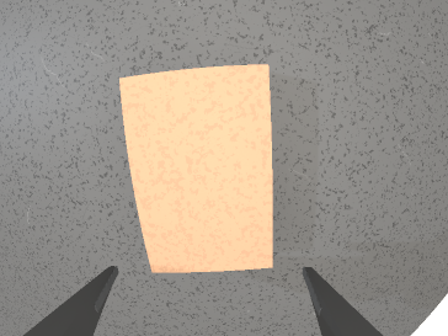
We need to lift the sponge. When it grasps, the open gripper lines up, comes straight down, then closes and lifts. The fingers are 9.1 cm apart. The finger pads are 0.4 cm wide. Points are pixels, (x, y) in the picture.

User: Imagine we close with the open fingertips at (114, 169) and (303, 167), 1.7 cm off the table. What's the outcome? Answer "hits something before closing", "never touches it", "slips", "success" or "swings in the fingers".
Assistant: success
